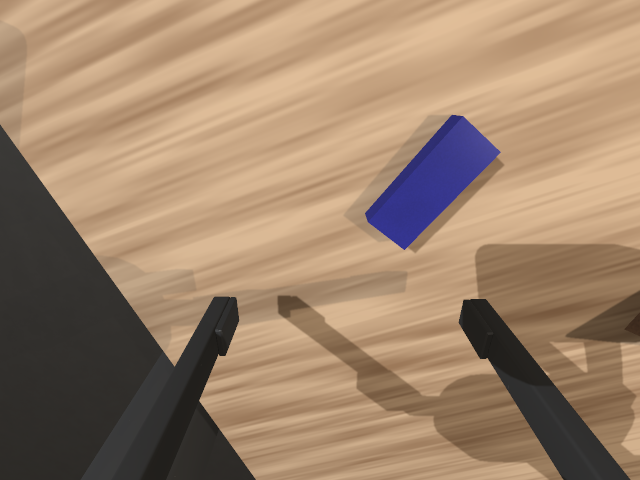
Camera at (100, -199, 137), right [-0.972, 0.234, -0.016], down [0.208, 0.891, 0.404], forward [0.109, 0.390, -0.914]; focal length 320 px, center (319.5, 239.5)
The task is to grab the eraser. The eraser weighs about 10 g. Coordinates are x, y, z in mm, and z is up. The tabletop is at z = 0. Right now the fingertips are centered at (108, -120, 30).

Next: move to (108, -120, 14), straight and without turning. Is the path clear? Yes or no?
Yes

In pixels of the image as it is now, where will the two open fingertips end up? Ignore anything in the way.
(246, 288) and (447, 290)
